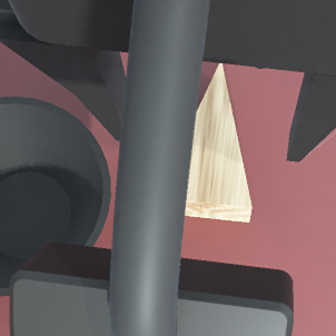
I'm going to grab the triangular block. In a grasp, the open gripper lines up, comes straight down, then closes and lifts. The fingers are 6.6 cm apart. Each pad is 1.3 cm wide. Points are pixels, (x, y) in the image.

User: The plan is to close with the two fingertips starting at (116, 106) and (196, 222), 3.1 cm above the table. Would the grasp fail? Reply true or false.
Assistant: true
